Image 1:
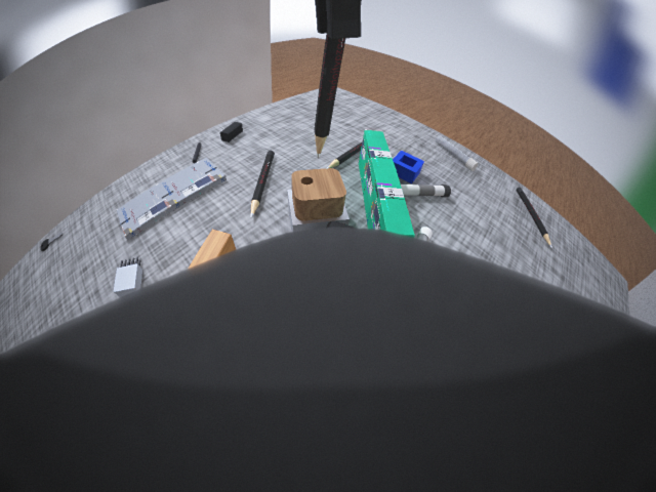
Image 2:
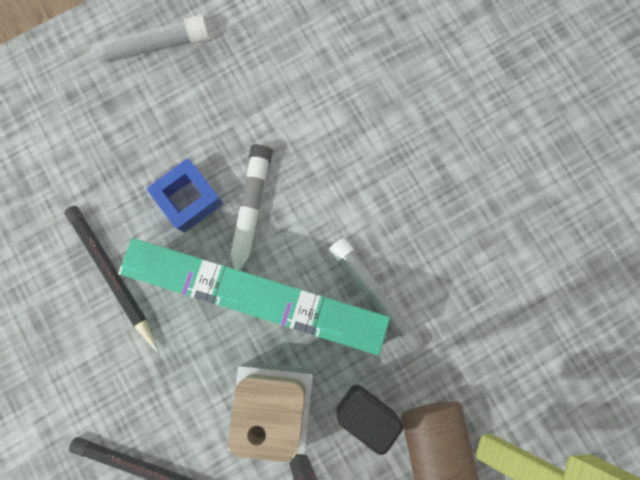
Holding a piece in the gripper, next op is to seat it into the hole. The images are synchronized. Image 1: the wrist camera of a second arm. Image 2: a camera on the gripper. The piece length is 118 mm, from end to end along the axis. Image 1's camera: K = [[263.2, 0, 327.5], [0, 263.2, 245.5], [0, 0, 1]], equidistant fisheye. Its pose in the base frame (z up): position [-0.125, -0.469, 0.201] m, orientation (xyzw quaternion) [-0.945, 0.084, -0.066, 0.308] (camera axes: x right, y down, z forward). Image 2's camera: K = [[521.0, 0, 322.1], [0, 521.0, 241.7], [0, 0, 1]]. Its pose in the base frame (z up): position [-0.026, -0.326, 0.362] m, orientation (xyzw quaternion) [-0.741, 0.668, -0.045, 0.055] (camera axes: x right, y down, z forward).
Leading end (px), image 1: (318, 158)
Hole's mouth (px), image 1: (307, 180)
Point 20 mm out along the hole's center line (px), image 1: (307, 162)
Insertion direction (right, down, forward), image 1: [-0.07, 0.59, 0.80]
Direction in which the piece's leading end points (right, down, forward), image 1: [-0.12, 0.47, 0.87]
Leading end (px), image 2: (295, 452)
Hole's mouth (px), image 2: (256, 435)
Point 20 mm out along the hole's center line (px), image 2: (251, 444)
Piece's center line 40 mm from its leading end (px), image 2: (304, 475)
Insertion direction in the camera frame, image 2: [0.01, 0.14, 0.99]
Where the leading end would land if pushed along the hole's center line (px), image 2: (300, 433)
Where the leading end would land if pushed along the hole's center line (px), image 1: (315, 199)
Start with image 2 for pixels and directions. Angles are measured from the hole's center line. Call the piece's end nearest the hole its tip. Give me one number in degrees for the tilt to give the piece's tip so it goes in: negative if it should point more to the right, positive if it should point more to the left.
-8.4°
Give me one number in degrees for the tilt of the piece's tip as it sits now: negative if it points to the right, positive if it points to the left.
+8.4°
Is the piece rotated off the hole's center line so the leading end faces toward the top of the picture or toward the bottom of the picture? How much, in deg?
Down, 0.5°
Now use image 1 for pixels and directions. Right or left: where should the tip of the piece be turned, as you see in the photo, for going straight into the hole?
right
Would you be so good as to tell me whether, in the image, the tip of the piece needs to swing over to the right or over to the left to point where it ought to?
It needs to swing 2.8° over to the right.
